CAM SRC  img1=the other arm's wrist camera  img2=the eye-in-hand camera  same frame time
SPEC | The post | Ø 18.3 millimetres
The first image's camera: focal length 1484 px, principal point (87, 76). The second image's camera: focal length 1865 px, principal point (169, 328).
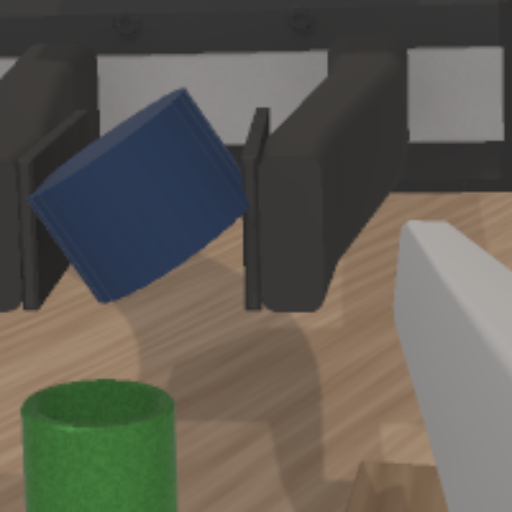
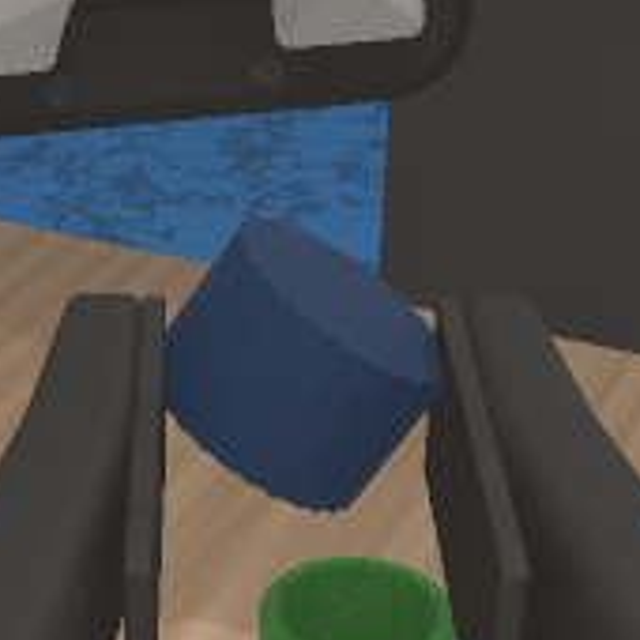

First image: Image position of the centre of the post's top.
(97, 402)

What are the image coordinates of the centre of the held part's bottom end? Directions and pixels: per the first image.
(177, 246)

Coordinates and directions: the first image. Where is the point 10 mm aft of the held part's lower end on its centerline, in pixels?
(128, 175)

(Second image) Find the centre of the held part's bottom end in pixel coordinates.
(252, 425)

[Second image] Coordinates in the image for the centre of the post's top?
(358, 610)

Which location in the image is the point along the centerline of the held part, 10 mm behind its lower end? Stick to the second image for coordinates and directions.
(316, 340)

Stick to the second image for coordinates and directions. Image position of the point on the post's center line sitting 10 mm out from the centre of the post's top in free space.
(363, 518)

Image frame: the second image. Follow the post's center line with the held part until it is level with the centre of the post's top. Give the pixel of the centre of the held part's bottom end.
(248, 602)

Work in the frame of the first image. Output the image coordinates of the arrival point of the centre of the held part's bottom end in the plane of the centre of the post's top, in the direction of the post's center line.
(182, 405)

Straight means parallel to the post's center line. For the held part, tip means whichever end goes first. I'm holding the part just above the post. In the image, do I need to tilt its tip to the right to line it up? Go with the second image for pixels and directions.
Yes

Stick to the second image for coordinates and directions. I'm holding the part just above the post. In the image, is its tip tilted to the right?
No

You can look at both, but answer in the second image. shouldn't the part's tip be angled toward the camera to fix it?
no

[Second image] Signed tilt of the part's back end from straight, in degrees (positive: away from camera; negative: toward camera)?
+5°
